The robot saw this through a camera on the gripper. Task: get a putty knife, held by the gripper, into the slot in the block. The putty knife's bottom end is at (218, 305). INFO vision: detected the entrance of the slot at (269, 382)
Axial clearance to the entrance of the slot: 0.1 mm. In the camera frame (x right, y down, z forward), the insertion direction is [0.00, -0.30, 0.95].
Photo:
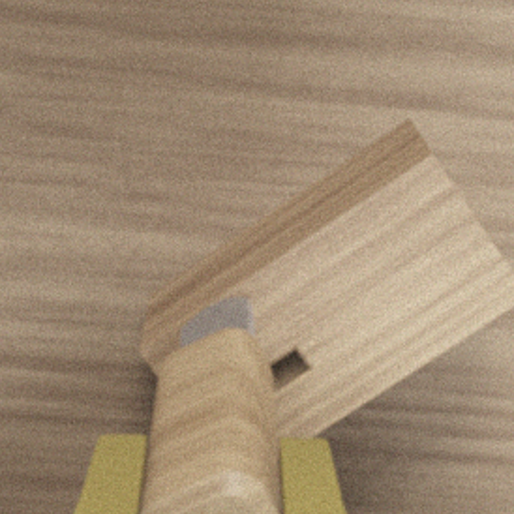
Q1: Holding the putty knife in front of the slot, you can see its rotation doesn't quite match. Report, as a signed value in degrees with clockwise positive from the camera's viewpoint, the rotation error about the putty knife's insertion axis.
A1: +9 degrees
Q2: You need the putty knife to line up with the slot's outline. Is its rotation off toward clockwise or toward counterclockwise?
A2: It's off toward clockwise.
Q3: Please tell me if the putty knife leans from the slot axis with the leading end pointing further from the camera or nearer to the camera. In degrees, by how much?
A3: 0°
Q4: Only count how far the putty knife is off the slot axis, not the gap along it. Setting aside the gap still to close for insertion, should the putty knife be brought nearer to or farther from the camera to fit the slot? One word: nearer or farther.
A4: farther
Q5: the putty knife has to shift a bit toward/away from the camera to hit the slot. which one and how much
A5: away, 14 mm
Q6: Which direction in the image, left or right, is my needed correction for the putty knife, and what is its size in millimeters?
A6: Right, 8 mm
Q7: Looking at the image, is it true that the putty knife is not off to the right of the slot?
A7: Yes
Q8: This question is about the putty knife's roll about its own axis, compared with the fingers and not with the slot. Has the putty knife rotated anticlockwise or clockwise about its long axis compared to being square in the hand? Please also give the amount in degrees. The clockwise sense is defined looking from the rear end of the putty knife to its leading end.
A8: 27° anticlockwise
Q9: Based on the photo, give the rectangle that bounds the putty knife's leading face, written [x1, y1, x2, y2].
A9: [204, 296, 232, 314]
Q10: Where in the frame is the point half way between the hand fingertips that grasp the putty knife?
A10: (213, 452)
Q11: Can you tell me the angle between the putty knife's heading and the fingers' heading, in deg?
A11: 6
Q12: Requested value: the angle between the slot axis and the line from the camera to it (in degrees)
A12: 19
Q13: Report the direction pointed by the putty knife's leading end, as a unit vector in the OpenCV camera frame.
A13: [0.00, -0.30, 0.95]
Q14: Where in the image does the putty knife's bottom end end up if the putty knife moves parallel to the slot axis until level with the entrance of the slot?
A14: (218, 305)
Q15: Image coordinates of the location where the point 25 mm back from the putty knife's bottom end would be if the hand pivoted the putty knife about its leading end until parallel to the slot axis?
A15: (216, 350)
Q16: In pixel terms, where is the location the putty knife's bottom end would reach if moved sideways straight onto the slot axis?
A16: (269, 383)
